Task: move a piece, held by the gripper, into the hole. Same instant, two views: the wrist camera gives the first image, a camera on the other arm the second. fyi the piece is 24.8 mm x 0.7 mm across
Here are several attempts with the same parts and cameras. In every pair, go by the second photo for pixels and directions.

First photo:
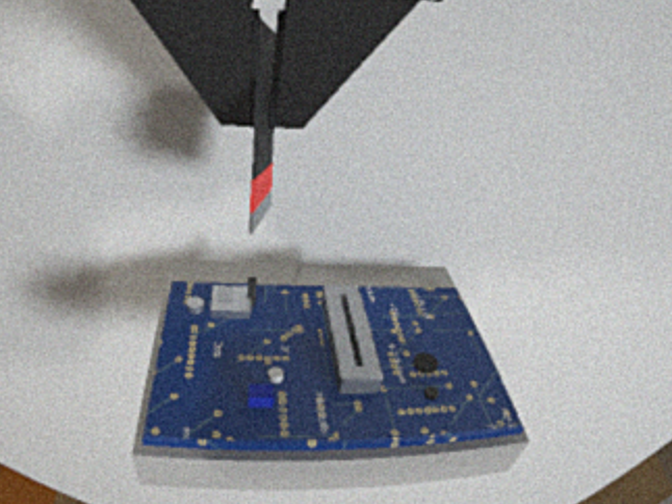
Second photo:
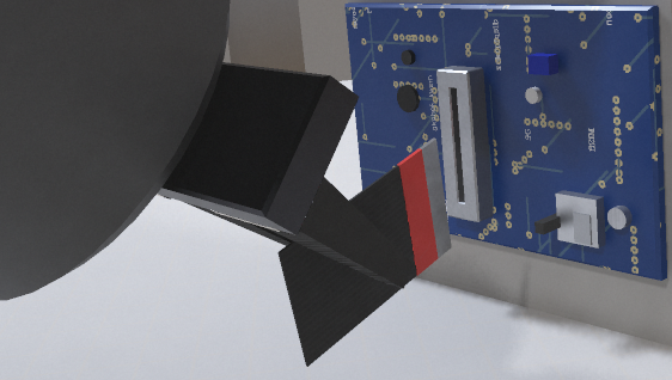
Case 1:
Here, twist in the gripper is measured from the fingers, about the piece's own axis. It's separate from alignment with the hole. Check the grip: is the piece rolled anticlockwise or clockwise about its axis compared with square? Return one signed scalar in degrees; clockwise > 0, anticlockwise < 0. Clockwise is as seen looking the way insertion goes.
10
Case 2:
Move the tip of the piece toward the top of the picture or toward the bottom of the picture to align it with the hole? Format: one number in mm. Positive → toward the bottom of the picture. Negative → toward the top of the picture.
-8.3
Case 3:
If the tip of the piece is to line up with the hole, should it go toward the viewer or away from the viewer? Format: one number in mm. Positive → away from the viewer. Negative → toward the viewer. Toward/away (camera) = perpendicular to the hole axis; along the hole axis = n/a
22.5
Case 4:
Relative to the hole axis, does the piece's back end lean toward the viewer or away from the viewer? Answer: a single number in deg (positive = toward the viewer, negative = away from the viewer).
-6
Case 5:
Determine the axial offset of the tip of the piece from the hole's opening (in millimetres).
29.8

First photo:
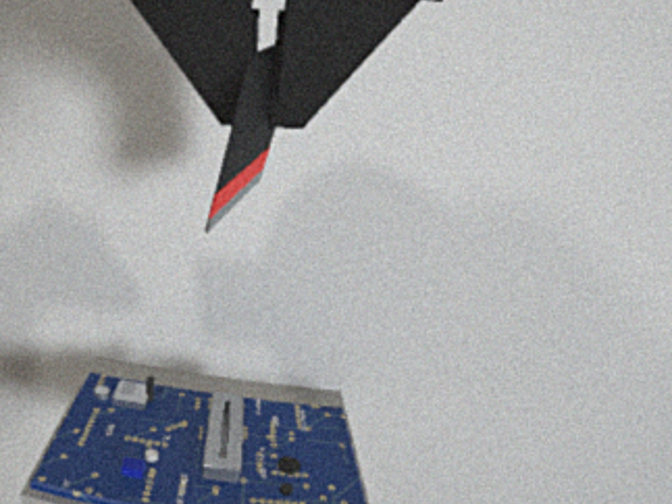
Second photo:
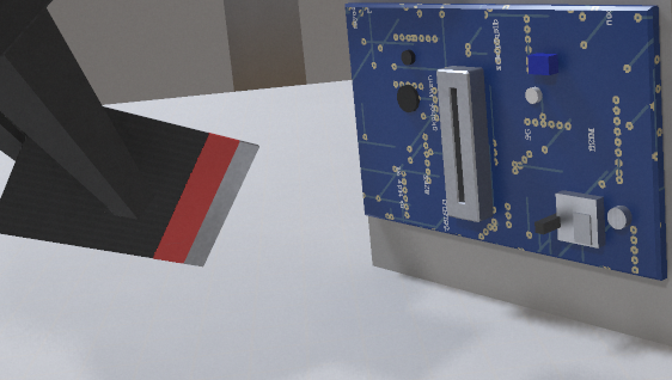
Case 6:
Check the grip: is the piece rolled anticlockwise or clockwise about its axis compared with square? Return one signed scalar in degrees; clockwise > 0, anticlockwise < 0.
26
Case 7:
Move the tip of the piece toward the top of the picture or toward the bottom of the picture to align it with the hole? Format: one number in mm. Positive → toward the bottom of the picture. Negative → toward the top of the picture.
1.9
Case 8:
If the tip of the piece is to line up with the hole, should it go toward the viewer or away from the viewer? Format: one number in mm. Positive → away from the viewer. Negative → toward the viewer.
7.0
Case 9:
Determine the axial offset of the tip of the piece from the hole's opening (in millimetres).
64.7

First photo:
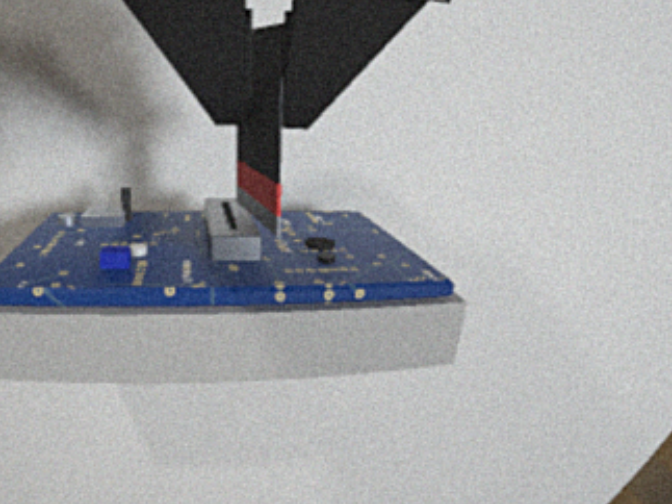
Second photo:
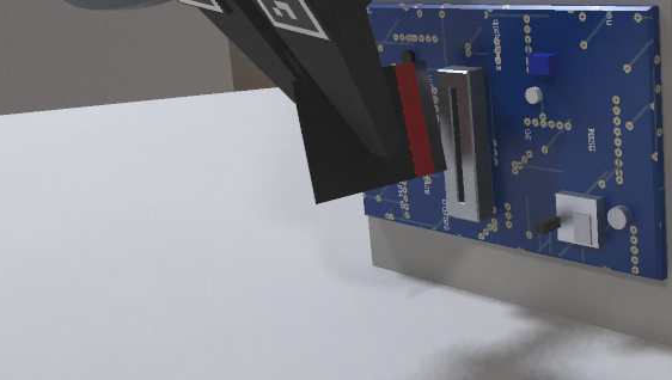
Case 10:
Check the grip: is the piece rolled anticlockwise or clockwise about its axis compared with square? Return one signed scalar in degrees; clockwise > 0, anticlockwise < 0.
-20
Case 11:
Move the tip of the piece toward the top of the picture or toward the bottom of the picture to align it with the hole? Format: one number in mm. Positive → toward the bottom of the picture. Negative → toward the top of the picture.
7.9
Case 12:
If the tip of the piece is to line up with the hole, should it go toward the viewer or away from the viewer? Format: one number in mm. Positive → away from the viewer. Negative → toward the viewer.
-2.8
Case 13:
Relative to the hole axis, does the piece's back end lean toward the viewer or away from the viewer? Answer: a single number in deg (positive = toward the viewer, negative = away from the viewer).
3
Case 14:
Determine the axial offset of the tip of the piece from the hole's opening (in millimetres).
0.8

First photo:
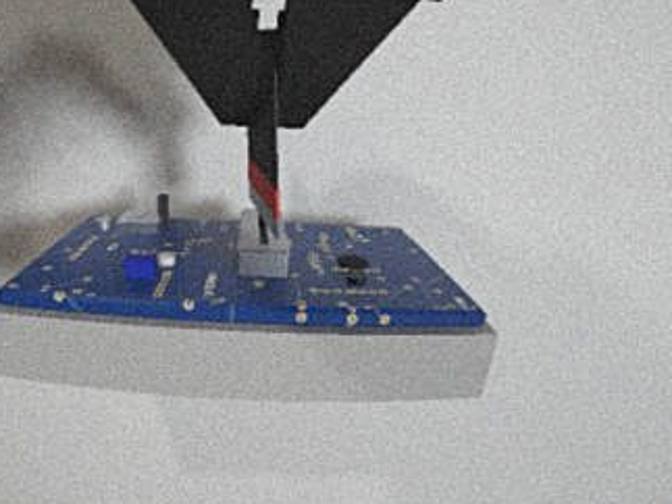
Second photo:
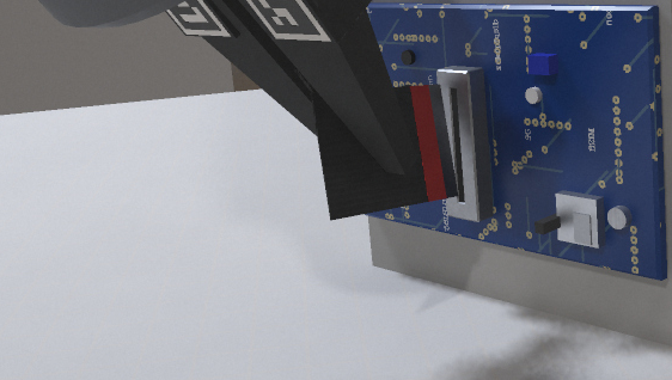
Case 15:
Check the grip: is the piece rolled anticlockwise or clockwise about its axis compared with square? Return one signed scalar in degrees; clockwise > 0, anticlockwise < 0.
-13
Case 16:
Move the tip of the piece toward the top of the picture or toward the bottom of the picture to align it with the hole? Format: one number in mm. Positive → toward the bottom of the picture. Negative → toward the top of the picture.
1.9
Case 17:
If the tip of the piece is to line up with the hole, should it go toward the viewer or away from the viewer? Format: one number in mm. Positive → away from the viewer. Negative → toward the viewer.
0.7
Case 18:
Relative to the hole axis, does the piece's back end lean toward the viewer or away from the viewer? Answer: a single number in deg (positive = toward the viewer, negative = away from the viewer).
7
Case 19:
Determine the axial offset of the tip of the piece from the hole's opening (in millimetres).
2.7

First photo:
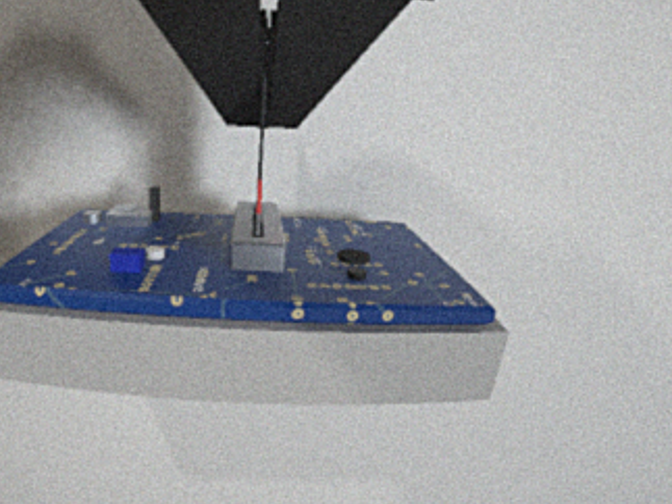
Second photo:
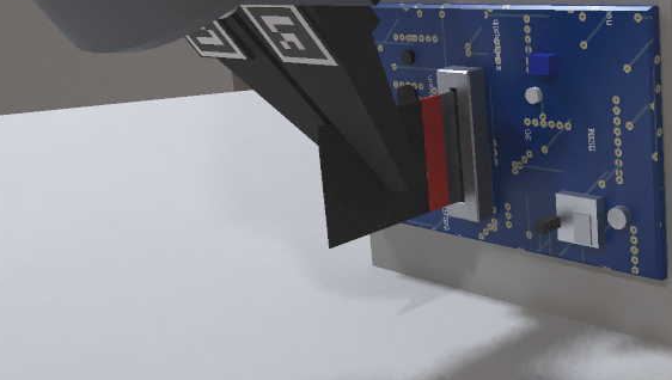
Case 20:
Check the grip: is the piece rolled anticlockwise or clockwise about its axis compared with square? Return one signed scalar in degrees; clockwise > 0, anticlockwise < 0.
0
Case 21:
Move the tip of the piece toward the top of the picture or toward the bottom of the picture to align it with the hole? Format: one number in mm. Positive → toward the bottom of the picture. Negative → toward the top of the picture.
0.0
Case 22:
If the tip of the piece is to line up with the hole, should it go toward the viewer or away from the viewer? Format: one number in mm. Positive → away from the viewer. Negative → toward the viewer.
0.0
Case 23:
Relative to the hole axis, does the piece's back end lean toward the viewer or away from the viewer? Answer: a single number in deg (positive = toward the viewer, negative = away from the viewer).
0
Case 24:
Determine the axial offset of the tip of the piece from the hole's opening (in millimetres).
0.2

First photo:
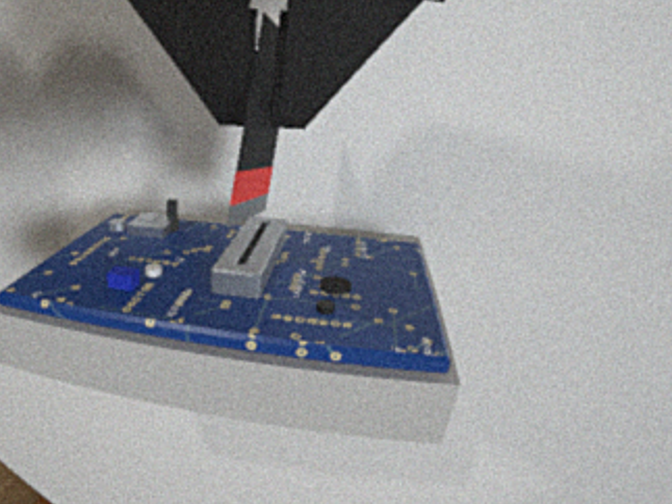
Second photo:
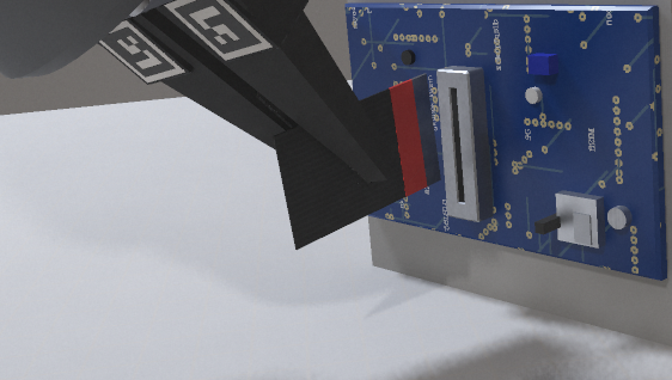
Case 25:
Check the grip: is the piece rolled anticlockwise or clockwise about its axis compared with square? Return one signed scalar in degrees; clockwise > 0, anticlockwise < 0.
17
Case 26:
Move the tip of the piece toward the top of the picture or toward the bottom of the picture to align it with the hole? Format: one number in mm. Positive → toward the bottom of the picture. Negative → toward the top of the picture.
5.4
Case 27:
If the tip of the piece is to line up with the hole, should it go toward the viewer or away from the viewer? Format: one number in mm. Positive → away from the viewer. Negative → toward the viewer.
1.9
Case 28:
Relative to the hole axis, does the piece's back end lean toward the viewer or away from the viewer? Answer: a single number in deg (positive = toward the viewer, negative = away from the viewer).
-9
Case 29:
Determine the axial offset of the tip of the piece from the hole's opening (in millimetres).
7.2
